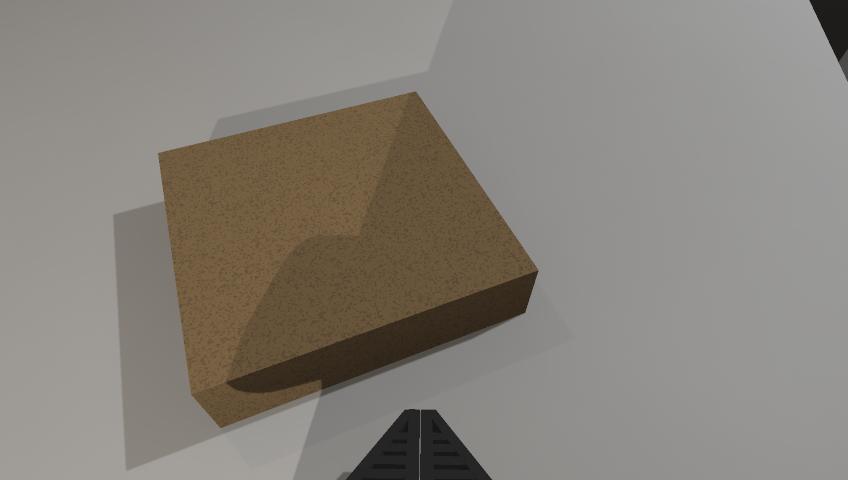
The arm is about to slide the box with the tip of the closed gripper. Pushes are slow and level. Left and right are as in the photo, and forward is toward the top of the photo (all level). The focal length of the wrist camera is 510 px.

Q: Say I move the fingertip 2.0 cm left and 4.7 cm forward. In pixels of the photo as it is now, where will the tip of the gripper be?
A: [363, 291]

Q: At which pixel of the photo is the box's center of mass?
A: [335, 230]

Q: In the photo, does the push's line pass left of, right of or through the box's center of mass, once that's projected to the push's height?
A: Through it

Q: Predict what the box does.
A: It slides along with almost no turn.

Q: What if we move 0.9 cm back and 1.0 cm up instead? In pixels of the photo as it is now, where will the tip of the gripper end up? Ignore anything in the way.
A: [420, 446]
